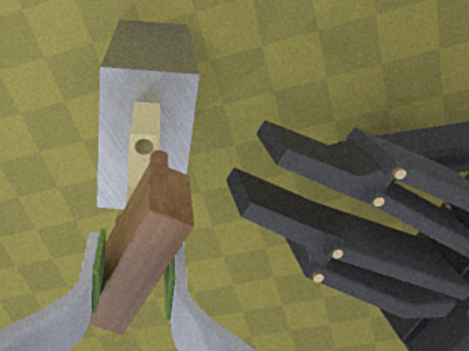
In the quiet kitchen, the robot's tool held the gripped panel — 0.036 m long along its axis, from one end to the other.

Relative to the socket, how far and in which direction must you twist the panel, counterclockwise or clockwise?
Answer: Twist it 20° counterclockwise.
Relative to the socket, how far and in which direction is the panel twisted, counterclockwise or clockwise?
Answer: It's twisted 20° clockwise.
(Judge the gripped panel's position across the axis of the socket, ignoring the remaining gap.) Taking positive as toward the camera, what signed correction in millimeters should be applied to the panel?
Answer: +3 mm
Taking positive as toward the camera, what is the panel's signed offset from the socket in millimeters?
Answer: -3 mm
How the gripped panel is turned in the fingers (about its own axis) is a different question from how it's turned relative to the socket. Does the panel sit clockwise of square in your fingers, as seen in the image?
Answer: Yes
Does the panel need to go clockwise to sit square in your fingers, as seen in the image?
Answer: No
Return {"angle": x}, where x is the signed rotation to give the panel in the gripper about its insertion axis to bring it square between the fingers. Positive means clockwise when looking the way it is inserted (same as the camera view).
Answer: {"angle": -20}
